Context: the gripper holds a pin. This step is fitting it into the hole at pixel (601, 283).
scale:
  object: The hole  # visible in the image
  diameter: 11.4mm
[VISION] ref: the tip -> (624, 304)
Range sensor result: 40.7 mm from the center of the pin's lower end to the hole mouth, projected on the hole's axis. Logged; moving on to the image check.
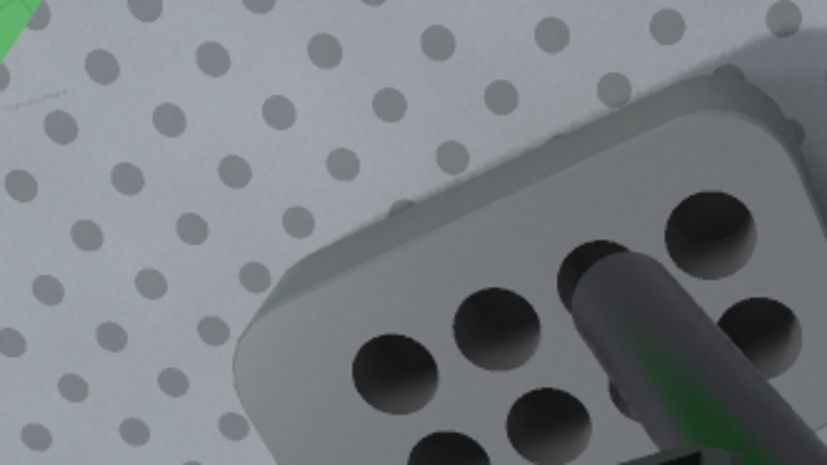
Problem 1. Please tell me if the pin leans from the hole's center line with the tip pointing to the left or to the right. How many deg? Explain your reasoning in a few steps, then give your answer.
Tip at (624, 304)
30 mm back along its center line: (718, 423)
If it were straight, that would be at (610, 427)
The difference has a component of 107.3 px to the right
At about 11.98 px/mm, that's 107.3 / 11.98 = 9.0 mm
Its back end leans asin(9.0 / 30) = 17° that way, so its tip points to the left
Answer: 17° left
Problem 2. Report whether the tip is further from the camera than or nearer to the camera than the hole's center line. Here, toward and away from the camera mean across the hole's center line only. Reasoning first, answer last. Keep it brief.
Tip at (624, 304), hole at (601, 283)
Gap along the axis ≈ 40.7 mm
Pushed straight in, it lands at (637, 191)
Its miss has a component of 96.9 px nearer to the camera
Scale that way ≈ 7.83 px/mm
Offset = 96.9 / 7.83 = 12.4 mm
Answer: nearer
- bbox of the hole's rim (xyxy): [557, 240, 647, 326]
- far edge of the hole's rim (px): (596, 326)
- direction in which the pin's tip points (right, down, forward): [-0.26, -0.46, 0.85]
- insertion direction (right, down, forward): [0.04, -0.47, 0.88]
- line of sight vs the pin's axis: 25°
